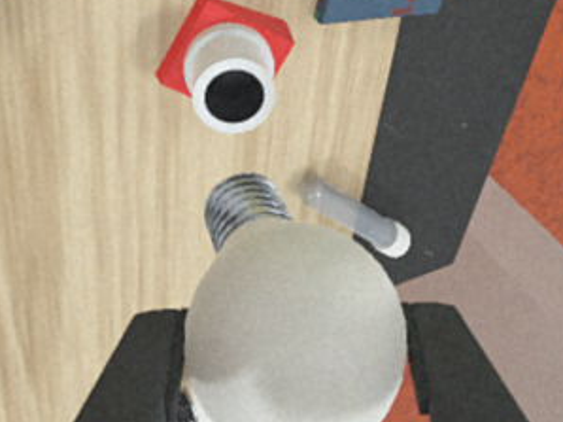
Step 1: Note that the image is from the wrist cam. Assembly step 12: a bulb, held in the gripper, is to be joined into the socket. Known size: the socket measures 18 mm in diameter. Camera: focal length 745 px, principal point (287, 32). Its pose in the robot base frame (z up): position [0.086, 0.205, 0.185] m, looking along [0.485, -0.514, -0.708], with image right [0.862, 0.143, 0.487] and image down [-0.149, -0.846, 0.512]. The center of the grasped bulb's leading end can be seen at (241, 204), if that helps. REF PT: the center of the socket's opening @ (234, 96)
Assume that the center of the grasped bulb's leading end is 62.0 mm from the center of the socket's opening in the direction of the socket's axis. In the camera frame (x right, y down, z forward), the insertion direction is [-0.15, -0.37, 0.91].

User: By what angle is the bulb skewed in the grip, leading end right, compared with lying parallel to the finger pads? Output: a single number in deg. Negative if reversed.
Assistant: -16.2
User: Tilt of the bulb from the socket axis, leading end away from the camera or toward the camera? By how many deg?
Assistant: Toward, 1.2 deg
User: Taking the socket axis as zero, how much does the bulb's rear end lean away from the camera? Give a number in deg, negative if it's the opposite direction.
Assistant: 1.2
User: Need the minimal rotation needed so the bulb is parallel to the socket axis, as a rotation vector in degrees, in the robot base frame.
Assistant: [0, -8, 2]
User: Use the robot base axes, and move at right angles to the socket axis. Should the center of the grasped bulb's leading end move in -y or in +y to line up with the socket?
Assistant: -y
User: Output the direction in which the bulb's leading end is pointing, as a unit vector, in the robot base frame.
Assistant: [0.23, -0.19, -0.95]
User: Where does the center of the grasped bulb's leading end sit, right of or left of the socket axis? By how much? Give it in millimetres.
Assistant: Left, 3 mm
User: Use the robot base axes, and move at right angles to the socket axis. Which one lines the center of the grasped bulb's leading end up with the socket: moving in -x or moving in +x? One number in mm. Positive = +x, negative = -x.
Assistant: 4
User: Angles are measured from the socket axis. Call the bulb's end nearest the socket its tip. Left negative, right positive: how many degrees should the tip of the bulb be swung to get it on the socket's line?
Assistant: 8.1°
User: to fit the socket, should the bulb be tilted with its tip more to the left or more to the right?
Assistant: right
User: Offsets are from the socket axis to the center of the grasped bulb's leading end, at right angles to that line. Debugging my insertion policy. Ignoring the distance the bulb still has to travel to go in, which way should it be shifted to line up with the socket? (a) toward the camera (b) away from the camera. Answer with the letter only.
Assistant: b
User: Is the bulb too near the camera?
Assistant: Yes
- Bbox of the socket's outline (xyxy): [203, 68, 264, 123]
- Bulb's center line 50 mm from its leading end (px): (317, 391)
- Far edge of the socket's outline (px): (239, 123)
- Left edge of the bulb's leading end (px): (206, 214)
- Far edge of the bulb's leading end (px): (246, 233)
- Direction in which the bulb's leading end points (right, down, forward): [-0.29, -0.37, 0.88]
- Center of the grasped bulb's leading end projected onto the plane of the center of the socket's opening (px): (221, 78)
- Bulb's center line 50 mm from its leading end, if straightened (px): (272, 398)
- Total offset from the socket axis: 7 mm
